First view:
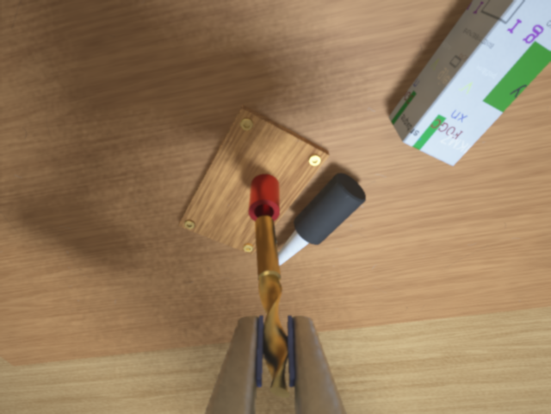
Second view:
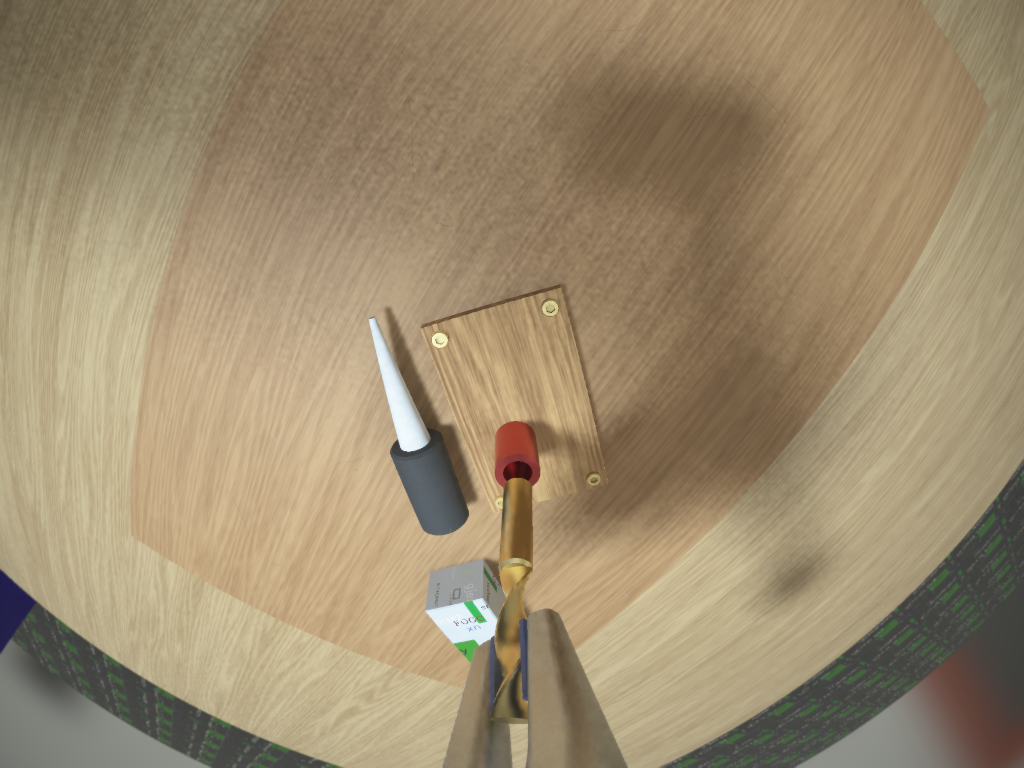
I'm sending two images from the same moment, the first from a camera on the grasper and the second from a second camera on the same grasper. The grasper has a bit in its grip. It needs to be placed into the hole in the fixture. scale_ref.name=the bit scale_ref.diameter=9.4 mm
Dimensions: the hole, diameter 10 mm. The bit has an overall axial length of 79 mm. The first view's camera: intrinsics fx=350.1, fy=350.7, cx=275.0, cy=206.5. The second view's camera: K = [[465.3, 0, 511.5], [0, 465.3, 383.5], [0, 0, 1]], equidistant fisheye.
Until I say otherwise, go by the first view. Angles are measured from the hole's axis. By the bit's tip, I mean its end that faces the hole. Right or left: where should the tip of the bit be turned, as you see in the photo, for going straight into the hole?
right

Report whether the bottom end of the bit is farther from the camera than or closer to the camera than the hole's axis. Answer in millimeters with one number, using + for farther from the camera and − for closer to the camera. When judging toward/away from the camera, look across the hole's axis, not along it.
0.0
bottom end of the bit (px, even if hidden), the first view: [264, 222]
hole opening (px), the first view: [264, 212]
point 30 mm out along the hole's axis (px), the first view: [262, 257]
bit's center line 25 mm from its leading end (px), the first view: [267, 261]
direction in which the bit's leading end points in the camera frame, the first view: [-0.09, -0.62, 0.78]
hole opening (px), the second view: [517, 473]
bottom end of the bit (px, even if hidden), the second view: [517, 486]
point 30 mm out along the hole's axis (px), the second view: [521, 533]
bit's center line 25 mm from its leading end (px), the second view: [516, 543]
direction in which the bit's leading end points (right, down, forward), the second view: [0.03, -0.48, 0.88]
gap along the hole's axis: 7.3 mm
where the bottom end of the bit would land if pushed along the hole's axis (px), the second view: [517, 473]
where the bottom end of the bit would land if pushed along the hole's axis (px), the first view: [264, 212]

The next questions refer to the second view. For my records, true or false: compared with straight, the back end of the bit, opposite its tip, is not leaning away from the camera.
False

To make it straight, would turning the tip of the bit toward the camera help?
No
